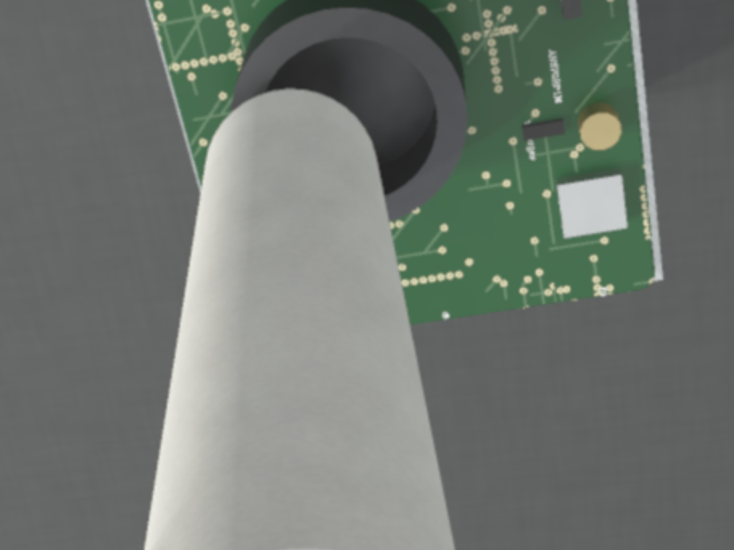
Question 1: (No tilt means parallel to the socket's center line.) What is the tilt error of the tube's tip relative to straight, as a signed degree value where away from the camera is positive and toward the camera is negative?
+8°

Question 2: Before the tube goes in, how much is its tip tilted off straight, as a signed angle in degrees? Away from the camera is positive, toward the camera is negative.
+8°

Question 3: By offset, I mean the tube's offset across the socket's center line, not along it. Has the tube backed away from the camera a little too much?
Yes

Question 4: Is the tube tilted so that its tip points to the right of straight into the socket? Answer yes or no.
no

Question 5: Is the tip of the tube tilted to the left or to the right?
The tip is tilted to the left.

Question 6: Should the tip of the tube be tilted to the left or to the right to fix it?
The tip should be tilted to the right.

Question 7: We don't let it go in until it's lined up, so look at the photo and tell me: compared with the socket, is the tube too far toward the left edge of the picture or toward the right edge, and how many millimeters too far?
Toward the left edge, 8.1 mm

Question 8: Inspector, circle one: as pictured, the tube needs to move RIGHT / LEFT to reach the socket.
Right

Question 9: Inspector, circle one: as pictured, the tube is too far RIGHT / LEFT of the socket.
Left
